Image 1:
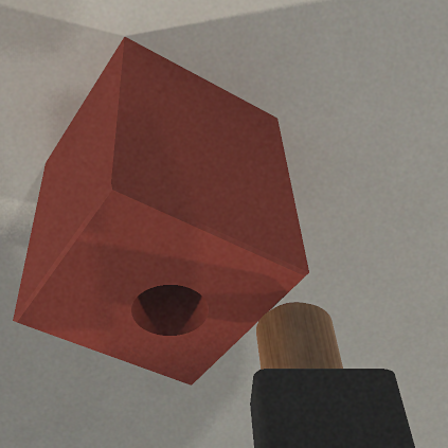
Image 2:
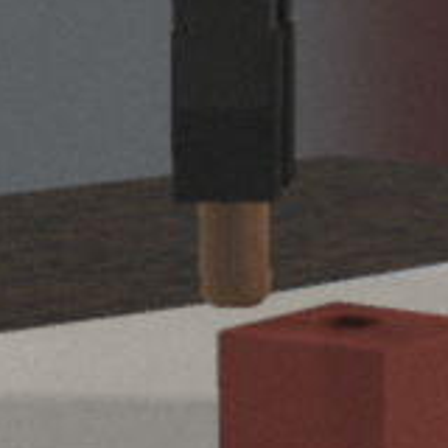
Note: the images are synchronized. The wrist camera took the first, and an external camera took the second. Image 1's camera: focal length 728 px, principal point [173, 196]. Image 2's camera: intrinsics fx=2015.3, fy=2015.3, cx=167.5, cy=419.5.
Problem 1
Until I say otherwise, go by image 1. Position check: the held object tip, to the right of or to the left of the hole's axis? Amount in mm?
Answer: Right, 18.5 mm

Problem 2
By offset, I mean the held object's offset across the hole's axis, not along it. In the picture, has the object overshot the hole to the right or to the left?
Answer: It has overshot to the right.

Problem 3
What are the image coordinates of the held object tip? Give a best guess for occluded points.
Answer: [292, 321]

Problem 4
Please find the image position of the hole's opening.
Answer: [170, 311]

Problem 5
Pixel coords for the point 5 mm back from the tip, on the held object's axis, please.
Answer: [297, 347]

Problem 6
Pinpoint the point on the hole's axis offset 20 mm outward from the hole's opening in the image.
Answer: [170, 426]

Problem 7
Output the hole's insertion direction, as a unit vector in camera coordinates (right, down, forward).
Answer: [-0.01, -0.65, 0.76]

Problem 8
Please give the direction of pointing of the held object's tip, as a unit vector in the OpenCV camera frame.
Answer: [-0.02, -0.65, 0.76]

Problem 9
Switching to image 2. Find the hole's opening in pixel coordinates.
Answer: [347, 322]

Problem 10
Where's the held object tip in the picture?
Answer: [235, 303]

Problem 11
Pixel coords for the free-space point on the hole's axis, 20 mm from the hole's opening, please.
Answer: [347, 201]

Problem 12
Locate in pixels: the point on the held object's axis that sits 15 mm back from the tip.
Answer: [234, 213]

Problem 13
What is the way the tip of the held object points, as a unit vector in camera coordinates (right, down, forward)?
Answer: [0.03, 0.97, 0.23]

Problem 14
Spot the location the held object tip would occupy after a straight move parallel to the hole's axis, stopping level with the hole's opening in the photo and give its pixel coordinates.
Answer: [236, 321]

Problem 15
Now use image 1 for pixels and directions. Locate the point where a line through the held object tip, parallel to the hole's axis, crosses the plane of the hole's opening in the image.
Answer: [290, 305]
